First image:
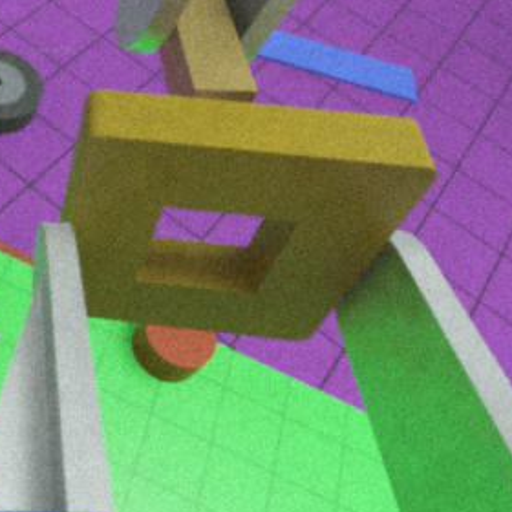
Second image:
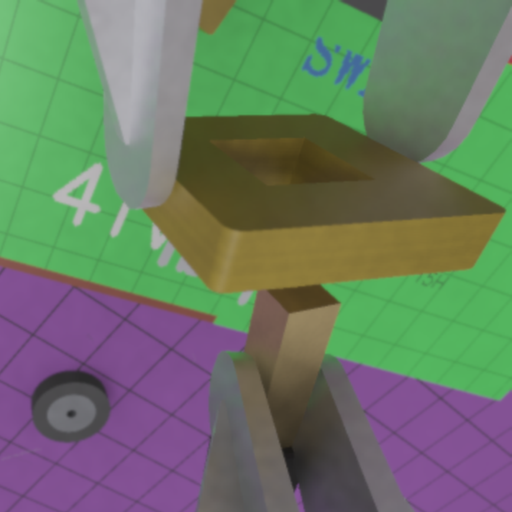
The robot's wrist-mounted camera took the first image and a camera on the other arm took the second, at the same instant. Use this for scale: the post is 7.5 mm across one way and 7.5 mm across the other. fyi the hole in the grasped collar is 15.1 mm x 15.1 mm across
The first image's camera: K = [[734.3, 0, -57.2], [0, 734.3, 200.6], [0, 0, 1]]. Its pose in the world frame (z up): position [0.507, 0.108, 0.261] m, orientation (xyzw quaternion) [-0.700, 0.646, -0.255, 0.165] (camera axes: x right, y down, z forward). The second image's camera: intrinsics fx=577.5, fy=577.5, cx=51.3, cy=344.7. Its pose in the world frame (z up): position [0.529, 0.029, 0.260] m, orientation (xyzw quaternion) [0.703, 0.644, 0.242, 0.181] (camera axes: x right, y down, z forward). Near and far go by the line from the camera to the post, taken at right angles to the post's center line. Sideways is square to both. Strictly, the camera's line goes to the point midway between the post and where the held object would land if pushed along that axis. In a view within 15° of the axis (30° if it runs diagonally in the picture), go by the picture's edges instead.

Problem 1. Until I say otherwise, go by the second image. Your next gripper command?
Tilt the grasped collar's back end 5° to the left and 4° nearer to the camera, pivoting on its leading end. Shift the grasped collar 6 mm to the right and 8 mm nearer to the camera. Then slide it straight on.
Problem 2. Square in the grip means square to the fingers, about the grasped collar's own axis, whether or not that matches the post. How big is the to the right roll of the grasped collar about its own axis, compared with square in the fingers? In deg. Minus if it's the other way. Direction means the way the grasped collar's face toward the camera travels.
0
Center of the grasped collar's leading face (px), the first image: (205, 205)
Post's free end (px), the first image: (217, 113)
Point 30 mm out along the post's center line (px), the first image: (282, 327)
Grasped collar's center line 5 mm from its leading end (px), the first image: (209, 236)
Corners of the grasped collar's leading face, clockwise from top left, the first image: (87, 86), (423, 117), (296, 296), (48, 268)
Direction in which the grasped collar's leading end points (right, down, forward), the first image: [0.13, -0.76, 0.63]
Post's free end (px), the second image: (298, 292)
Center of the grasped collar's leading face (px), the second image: (270, 213)
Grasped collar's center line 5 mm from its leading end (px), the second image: (281, 178)
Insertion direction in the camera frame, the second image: [0.05, 0.77, 0.64]
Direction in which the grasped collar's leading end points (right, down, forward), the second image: [-0.06, 0.78, 0.62]
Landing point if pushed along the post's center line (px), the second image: (261, 256)
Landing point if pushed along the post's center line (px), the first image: (195, 165)
